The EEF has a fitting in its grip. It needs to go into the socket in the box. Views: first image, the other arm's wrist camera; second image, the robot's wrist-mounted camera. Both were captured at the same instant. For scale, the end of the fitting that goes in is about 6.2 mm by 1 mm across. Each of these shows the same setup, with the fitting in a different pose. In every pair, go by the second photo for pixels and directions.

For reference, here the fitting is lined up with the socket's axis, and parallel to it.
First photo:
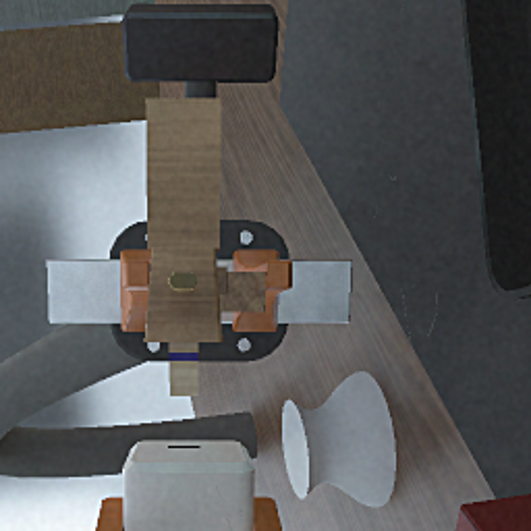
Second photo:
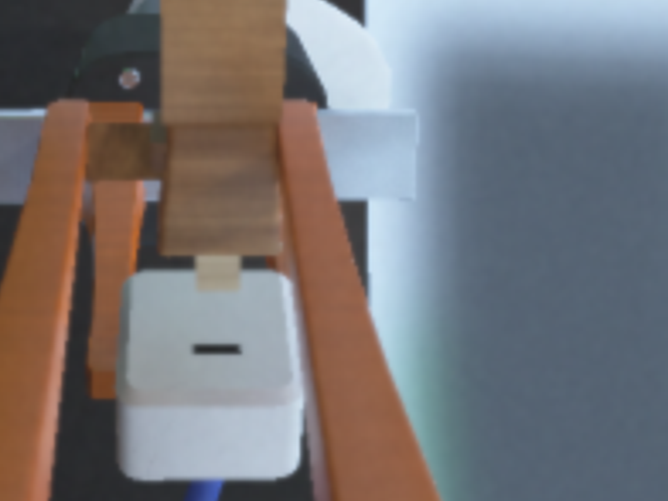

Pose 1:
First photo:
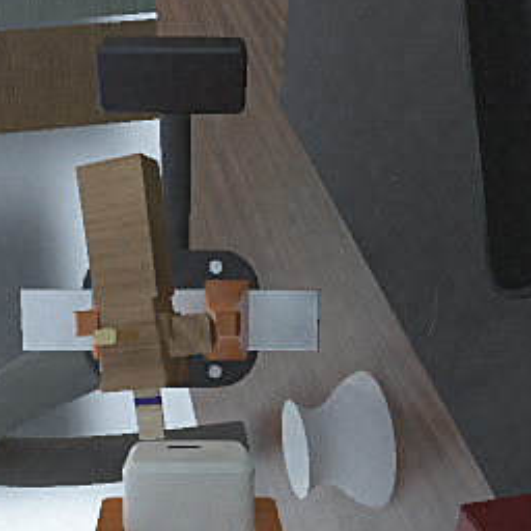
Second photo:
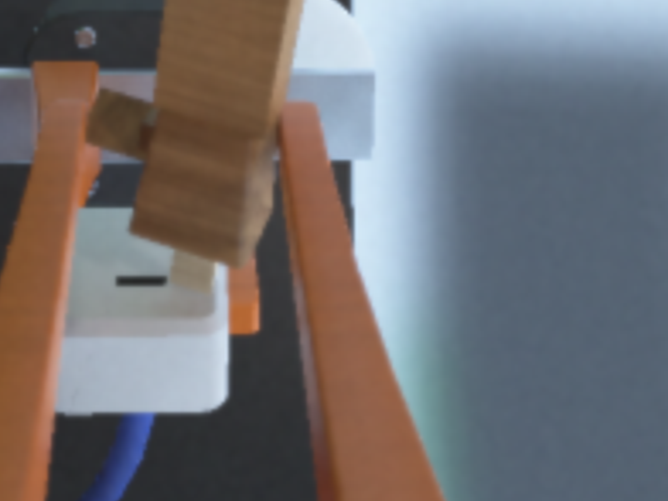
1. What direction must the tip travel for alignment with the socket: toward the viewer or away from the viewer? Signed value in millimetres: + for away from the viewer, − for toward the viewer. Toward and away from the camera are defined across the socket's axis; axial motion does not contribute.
3

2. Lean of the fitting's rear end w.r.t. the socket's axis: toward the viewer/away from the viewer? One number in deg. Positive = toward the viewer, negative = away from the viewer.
1

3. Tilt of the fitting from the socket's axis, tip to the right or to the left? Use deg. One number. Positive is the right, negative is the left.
-7

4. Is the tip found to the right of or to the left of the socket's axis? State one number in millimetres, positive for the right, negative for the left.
7

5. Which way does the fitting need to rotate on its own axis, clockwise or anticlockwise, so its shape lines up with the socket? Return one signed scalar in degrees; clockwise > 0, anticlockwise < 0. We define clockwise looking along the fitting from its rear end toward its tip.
-20
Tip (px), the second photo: [190, 286]
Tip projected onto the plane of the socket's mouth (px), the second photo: [190, 293]
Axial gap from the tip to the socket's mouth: 1 mm
